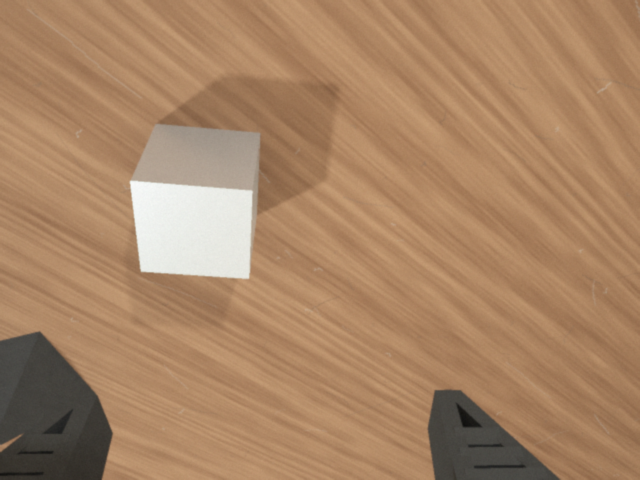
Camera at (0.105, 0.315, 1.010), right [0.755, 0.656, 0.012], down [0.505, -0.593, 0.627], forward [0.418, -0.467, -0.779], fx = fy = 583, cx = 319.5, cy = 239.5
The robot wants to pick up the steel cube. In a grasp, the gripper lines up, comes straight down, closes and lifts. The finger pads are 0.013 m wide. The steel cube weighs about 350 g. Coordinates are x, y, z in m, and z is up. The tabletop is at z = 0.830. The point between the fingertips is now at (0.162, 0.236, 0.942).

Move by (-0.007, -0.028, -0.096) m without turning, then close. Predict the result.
It's held firmly, and lifts cleanly.
